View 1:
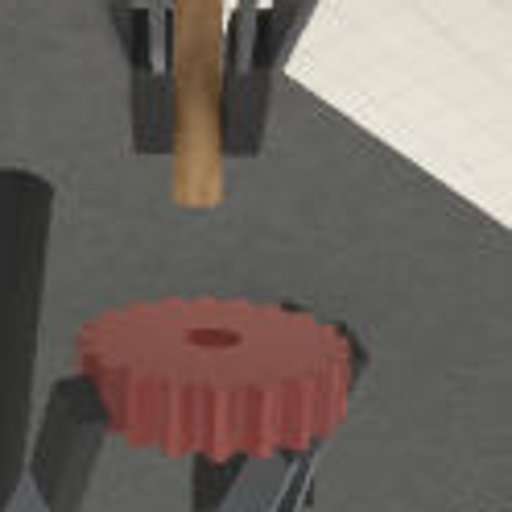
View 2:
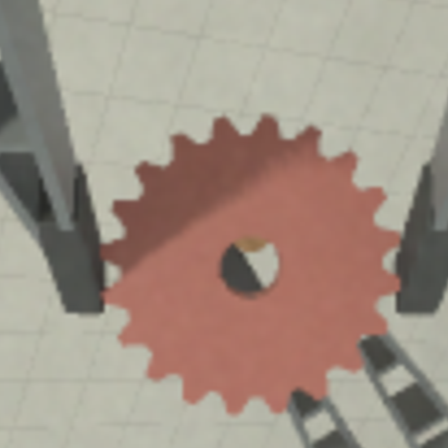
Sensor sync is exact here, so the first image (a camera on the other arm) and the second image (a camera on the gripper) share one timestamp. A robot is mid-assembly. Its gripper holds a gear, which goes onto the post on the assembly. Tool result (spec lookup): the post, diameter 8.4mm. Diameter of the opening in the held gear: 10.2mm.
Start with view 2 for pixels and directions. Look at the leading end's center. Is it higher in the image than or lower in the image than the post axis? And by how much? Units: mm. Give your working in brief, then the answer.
Leading end at (248, 263), post at (251, 230)
Gap along the axis ≈ 24.3 mm
Pushed straight on, it lands at (247, 256)
Its miss has a component of 25.3 px toward the bottom of the picture
Scale that way ≈ 5.16 px/mm
Offset = 25.3 / 5.16 = 4.9 mm
Answer: lower, 4.9 mm
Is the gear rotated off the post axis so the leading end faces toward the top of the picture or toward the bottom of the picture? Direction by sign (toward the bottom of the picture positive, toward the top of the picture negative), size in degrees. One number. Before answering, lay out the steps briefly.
Leading end at (248, 263)
10 mm back along its center line: (250, 267)
If it were straight, that would be at (249, 267)
The difference has a component of 0.1 px toward the top of the picture
At about 6.09 px/mm, that's 0.1 / 6.09 = 0.0 mm
Its rear end leans asin(0.0 / 10) = 0° that way
Answer: 0
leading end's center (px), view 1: (212, 337)
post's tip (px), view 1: (196, 201)
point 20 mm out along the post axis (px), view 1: (194, 308)
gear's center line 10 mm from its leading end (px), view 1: (210, 389)
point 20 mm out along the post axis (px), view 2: (253, 234)
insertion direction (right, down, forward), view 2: [0.03, -0.16, 0.99]
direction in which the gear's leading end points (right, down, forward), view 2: [0.01, -0.15, 0.99]
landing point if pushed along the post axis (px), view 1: (215, 206)
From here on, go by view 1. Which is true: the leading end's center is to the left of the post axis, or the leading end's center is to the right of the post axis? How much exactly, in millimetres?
right, 3.4 mm
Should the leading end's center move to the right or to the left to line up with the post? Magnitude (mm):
left, 3.4 mm
